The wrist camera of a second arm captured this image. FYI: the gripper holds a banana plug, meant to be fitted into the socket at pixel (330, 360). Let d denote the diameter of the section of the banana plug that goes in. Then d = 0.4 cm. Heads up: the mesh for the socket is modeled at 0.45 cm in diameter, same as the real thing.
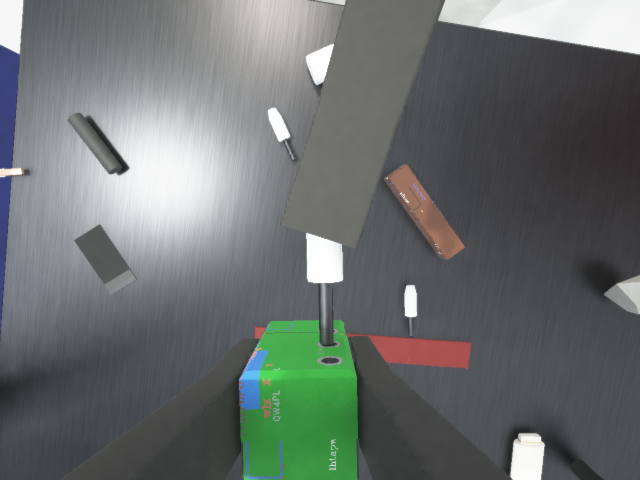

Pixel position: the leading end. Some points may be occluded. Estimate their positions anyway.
(326, 344)
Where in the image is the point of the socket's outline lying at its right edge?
(339, 360)
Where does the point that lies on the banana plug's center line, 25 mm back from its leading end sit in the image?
(324, 254)
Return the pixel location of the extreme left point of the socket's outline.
(321, 360)
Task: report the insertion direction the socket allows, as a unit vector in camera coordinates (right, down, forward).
[0.02, 1.00, 0.03]
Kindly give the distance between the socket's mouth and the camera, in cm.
10.4 cm
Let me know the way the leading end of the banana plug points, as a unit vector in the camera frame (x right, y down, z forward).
[0.02, 1.00, 0.03]
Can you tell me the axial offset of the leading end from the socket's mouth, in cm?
0.1 cm
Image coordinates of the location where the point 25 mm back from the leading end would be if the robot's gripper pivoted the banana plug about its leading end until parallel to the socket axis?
(324, 254)
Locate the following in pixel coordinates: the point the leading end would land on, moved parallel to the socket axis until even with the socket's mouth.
(326, 347)
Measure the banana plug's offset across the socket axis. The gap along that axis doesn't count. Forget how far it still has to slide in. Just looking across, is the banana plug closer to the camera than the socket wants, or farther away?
farther away
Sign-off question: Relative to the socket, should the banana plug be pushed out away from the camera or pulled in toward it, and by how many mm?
In toward the camera, 10 mm
